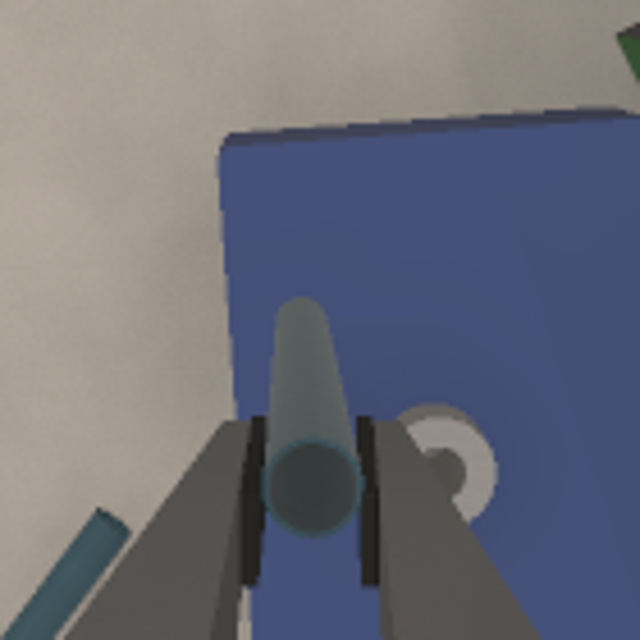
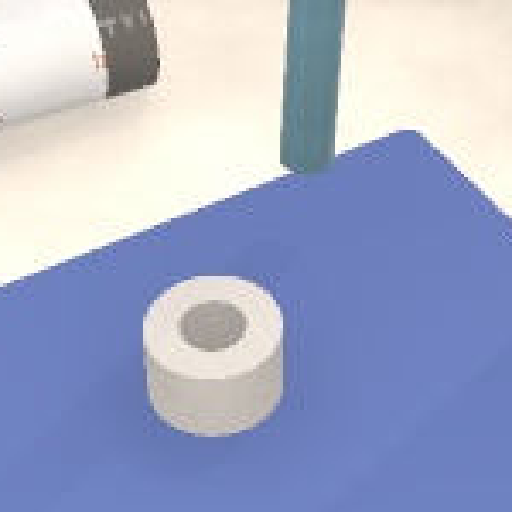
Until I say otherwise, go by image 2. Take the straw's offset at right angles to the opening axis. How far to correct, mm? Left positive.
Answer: 14 mm

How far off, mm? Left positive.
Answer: -14 mm

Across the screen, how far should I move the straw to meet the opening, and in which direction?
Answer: 14 mm to the left

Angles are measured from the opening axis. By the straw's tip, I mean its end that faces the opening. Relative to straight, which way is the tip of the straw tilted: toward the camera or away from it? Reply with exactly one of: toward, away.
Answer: toward

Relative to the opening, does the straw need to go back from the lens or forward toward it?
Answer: Forward toward the lens, 31 mm.

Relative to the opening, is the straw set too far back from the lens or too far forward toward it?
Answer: Too far back from the lens, 31 mm.

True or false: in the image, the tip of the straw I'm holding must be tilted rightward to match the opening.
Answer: True

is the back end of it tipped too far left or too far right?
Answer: right

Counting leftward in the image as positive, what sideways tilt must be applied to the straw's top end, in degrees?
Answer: 3°
